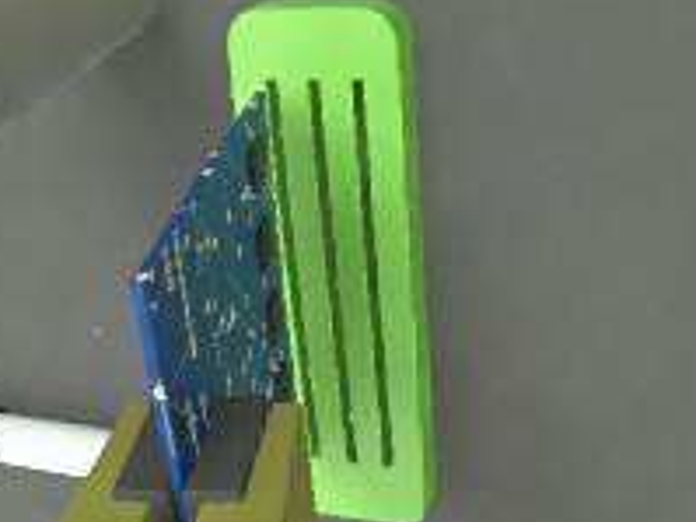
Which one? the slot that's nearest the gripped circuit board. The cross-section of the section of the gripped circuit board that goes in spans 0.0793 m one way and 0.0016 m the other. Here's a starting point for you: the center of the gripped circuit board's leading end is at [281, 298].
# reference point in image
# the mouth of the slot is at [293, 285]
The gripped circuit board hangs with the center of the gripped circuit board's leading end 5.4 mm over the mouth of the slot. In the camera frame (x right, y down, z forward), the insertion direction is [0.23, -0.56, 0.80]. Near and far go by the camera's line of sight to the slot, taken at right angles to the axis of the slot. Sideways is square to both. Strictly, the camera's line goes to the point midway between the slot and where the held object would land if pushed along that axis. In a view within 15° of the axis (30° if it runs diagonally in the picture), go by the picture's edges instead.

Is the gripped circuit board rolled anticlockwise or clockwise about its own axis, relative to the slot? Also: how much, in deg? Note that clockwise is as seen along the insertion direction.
Clockwise, 1 deg
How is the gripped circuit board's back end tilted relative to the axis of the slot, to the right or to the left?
Right
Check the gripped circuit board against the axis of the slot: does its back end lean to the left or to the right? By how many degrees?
Right, 10 deg
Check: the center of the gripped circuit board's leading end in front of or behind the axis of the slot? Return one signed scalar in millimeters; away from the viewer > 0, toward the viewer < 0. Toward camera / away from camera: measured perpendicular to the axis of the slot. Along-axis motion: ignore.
0.0
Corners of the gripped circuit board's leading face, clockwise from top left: [257, 100], [266, 100], [306, 464], [298, 464]
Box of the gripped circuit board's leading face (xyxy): [257, 100, 306, 464]
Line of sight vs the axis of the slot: 36 deg
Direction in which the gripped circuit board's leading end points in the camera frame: [0.00, -0.57, 0.82]
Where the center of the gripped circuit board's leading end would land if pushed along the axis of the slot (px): [293, 285]
